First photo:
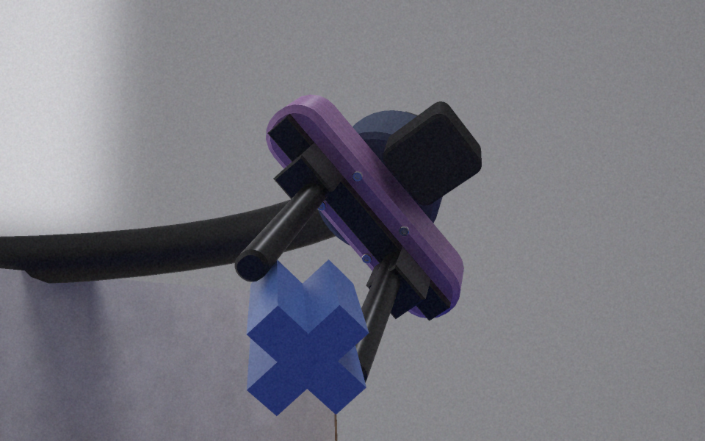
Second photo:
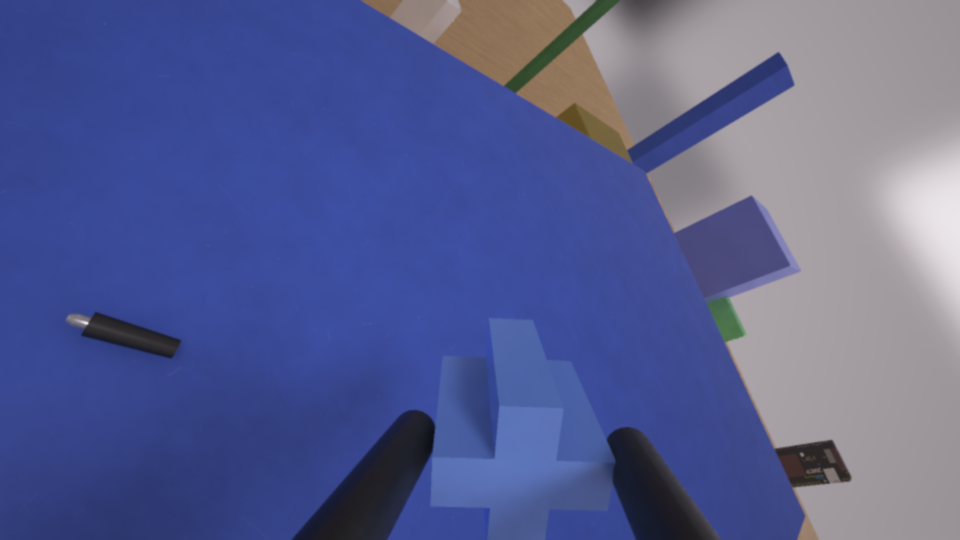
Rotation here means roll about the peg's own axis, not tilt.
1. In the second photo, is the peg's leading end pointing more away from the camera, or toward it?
Away
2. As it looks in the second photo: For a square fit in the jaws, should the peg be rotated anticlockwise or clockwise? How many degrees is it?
Anticlockwise, 3°
